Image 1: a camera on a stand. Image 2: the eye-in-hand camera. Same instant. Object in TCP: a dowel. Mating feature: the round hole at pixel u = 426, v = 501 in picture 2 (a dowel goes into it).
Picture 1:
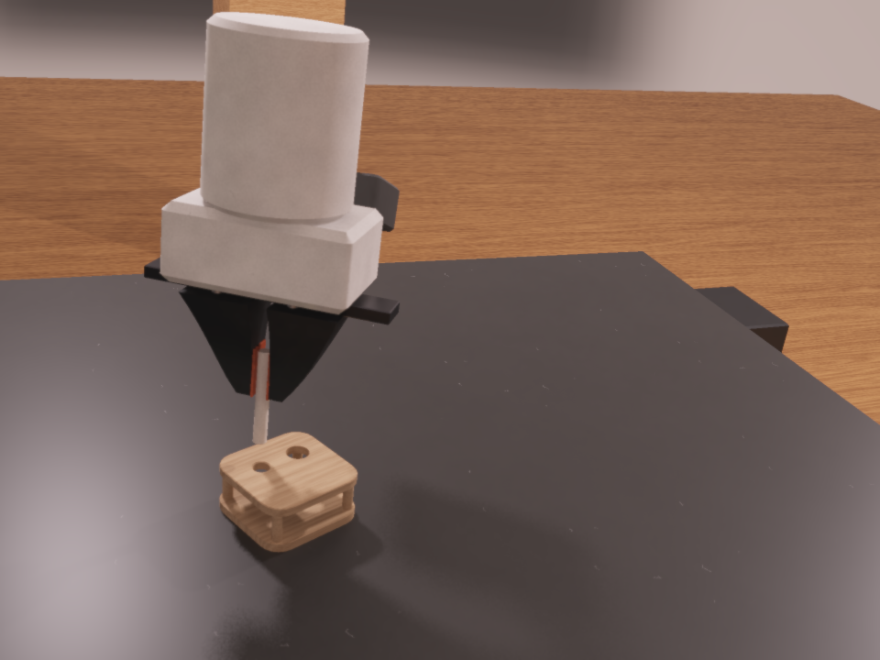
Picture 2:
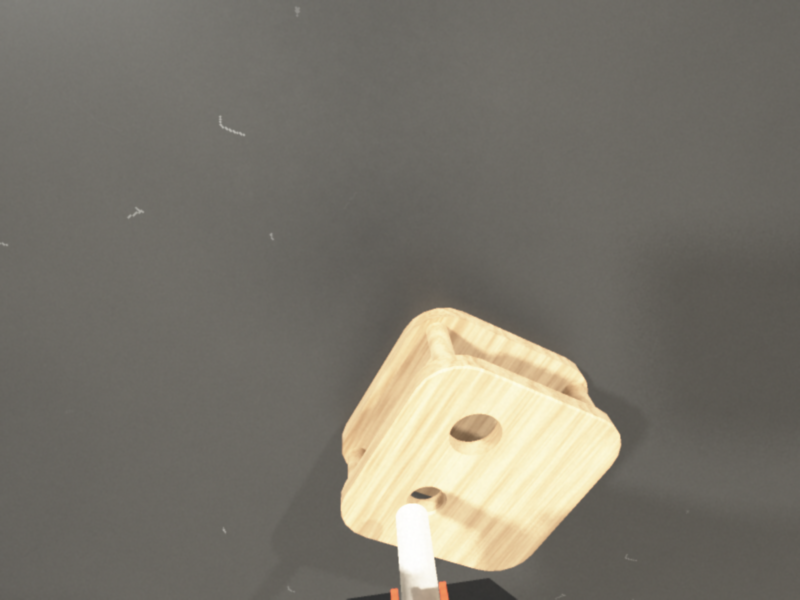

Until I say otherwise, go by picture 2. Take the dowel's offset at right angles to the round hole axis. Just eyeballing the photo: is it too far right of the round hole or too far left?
It's too far left.

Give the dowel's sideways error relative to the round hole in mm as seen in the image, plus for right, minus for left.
-3.5 mm

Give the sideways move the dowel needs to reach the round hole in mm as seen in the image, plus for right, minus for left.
+3.5 mm

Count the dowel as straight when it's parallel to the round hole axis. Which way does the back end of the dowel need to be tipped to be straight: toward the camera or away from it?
The back end needs to be tipped away from the camera.

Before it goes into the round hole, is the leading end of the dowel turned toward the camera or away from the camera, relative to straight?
away

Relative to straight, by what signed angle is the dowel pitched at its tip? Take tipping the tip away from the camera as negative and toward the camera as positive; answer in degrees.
-7°

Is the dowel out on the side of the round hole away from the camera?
No

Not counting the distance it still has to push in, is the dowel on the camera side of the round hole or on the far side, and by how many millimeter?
On the camera side, 6.8 mm.

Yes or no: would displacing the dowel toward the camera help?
No
